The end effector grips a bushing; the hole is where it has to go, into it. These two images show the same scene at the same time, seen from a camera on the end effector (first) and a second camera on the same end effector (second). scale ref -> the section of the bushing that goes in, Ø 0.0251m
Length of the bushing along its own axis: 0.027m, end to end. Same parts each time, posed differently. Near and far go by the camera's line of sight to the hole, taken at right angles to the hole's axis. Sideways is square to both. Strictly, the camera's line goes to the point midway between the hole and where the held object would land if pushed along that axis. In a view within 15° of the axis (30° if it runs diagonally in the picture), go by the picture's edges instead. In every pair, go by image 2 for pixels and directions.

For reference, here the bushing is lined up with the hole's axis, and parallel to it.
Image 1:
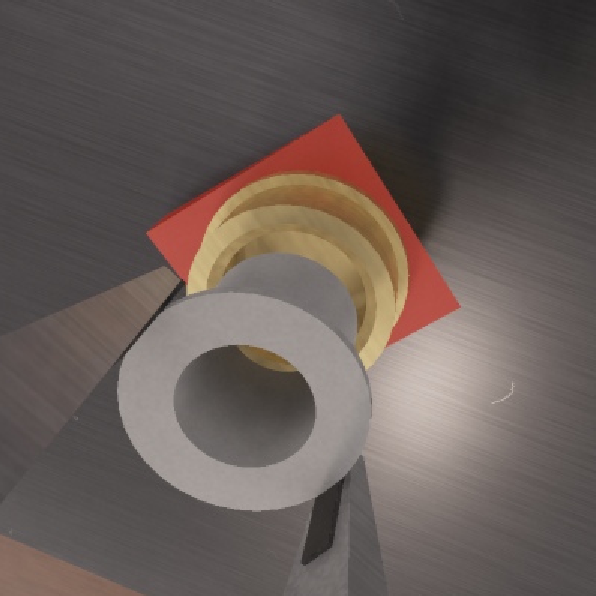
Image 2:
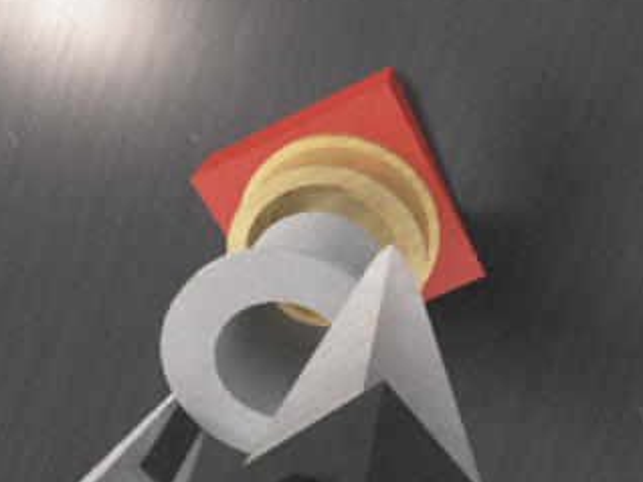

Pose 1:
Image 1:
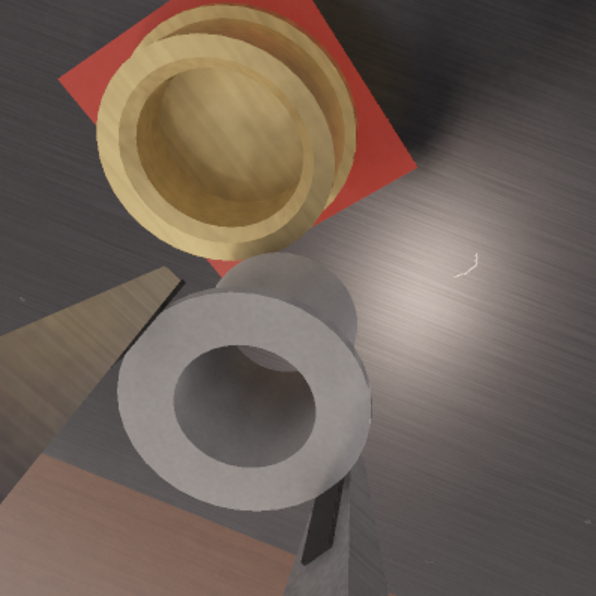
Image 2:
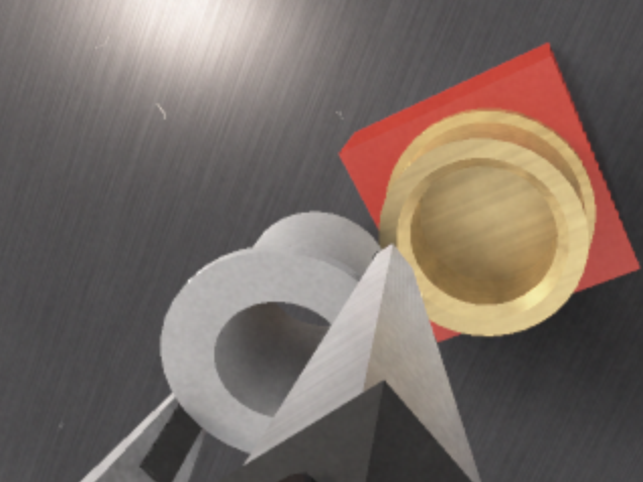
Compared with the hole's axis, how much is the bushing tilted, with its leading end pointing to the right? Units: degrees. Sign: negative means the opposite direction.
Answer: -7
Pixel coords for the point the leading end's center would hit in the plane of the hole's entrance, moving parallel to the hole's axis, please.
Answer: [328, 267]

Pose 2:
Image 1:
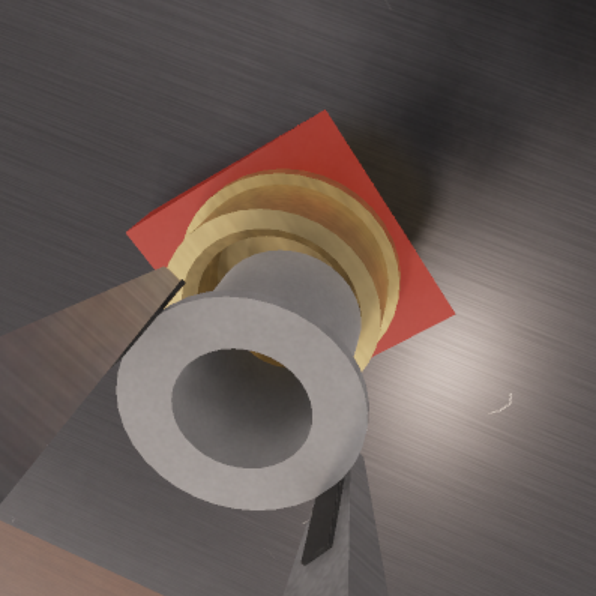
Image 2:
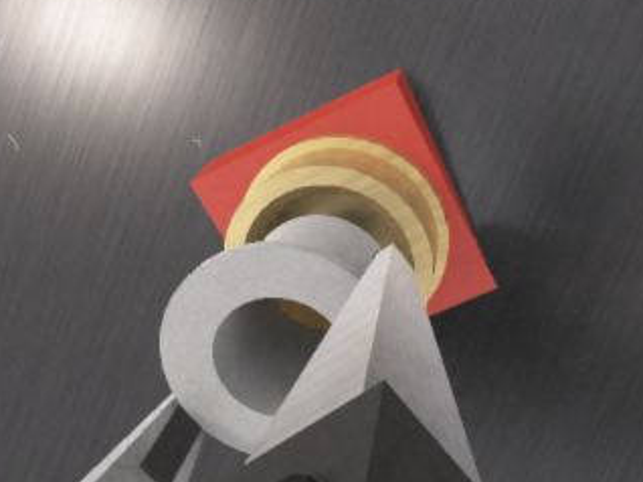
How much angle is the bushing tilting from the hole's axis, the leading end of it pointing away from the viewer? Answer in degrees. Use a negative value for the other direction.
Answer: 0
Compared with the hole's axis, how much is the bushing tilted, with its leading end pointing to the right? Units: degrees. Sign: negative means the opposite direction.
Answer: 0
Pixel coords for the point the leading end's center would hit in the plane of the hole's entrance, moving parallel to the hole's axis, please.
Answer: [322, 281]

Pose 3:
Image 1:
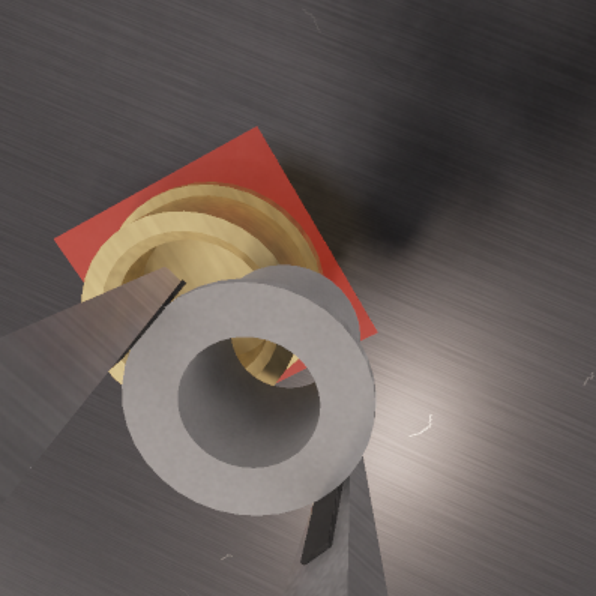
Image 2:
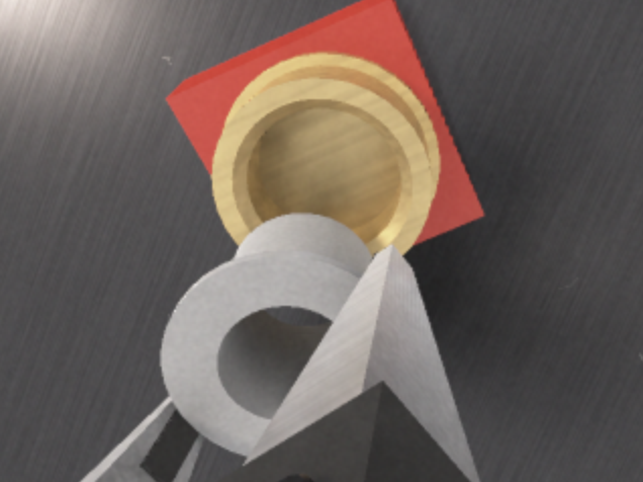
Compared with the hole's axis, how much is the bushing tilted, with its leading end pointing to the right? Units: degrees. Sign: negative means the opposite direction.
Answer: -2
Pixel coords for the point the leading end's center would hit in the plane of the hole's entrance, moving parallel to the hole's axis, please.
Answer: [306, 275]

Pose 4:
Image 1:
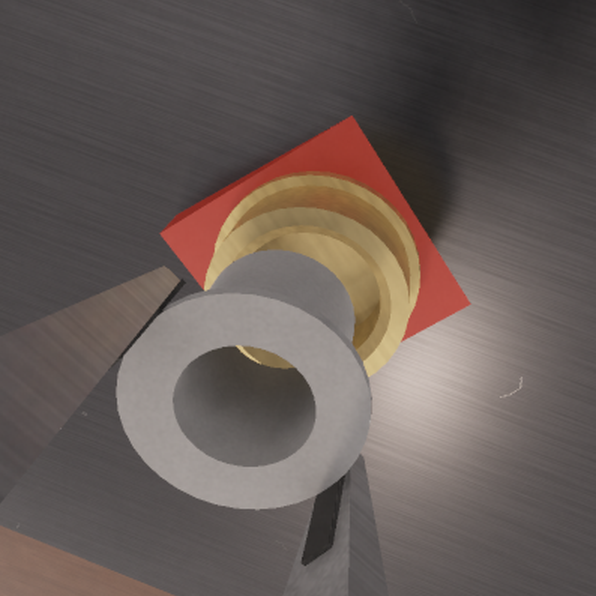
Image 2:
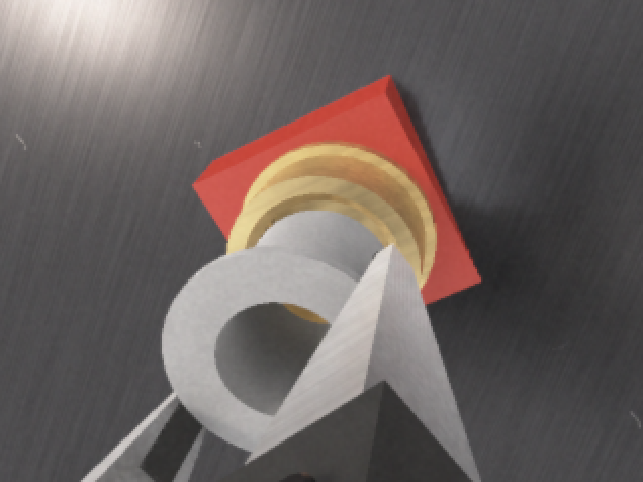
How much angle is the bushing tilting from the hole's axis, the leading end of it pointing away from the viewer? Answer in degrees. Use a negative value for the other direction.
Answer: 0
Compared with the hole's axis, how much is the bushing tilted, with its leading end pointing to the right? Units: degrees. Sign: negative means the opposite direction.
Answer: 0
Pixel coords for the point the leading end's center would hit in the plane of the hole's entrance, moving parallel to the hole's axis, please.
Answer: [332, 255]
